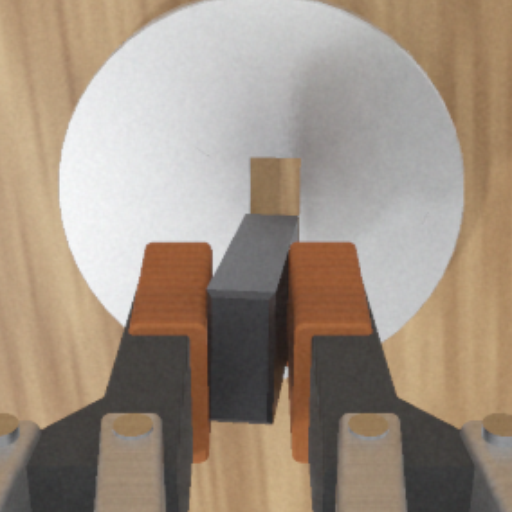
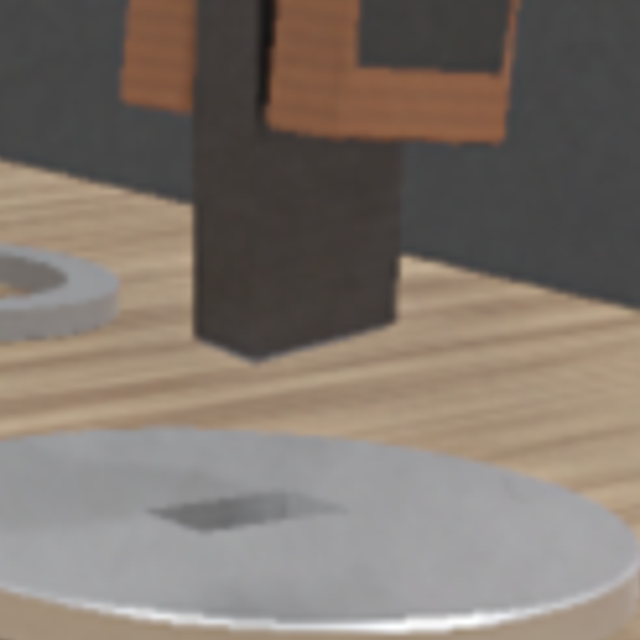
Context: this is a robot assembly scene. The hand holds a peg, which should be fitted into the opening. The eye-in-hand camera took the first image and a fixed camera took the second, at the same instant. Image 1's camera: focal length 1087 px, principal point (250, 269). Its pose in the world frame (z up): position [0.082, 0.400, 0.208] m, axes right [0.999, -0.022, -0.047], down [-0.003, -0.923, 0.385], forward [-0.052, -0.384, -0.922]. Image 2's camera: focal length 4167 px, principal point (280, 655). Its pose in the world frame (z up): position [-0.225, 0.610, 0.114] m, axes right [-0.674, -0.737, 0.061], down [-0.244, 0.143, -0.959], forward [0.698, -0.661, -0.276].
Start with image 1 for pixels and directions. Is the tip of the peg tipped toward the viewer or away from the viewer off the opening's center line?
away

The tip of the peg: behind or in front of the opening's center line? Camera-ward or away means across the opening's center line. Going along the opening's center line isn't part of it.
behind

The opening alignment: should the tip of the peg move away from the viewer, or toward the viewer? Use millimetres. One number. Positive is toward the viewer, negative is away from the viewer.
5.2
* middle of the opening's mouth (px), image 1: (274, 206)
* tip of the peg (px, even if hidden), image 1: (271, 266)
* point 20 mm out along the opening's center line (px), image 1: (271, 244)
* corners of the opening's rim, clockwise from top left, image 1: (249, 157), (300, 157), (298, 254), (249, 253)
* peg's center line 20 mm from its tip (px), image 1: (260, 299)
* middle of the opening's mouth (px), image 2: (246, 510)
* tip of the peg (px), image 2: (295, 336)
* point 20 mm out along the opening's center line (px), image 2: (258, 315)
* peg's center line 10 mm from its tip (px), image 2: (297, 241)
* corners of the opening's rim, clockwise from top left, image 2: (141, 511), (287, 489), (349, 509), (203, 532)
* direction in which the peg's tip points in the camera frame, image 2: [-0.01, 0.92, 0.39]
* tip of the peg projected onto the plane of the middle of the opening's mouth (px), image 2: (285, 504)
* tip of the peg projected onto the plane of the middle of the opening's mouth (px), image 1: (274, 232)

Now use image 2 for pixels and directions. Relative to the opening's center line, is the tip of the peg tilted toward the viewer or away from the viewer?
away

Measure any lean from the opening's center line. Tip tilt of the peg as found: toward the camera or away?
As found, the tip is tilted 7° away from the camera.

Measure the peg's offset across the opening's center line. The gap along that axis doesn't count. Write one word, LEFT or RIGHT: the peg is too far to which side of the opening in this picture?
RIGHT

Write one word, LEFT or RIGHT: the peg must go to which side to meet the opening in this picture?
LEFT

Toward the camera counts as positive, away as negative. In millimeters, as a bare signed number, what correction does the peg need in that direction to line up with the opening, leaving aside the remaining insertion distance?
3.4

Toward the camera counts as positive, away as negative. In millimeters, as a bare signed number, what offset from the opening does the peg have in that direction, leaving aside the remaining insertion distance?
-3.4
